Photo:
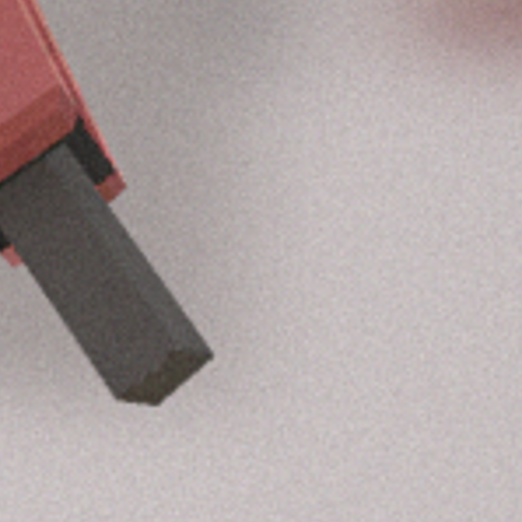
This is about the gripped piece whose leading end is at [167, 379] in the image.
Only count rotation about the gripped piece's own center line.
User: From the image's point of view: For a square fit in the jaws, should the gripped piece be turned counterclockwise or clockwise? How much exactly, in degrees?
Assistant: Clockwise, 17.6°
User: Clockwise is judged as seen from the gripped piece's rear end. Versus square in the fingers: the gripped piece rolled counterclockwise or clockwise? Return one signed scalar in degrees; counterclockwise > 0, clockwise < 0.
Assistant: -17.6
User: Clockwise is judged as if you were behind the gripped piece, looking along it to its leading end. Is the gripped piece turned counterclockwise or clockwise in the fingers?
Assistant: Clockwise
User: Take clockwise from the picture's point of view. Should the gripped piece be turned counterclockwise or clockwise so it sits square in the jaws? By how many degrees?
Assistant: Clockwise, 17.6°
